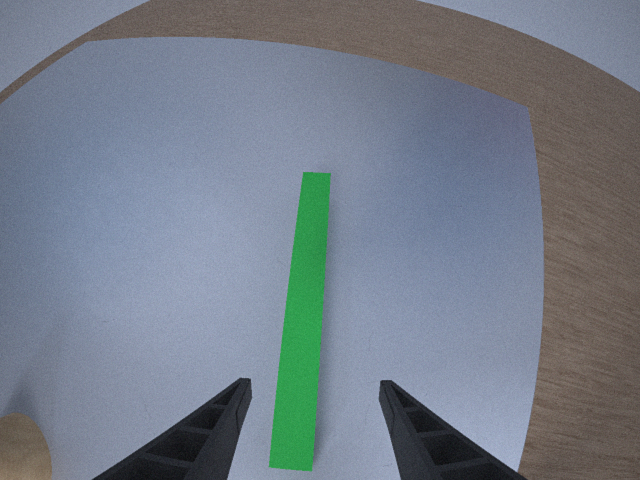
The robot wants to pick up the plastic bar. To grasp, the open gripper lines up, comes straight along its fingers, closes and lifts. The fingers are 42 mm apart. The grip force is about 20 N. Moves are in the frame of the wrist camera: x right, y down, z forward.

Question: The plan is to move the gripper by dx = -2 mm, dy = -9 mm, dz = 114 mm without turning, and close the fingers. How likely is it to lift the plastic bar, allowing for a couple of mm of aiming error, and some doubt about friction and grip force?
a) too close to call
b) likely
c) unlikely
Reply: b

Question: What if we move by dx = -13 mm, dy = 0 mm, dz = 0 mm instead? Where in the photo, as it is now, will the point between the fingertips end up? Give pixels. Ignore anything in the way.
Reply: [276, 389]

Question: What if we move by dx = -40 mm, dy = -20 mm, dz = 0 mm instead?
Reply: [193, 330]
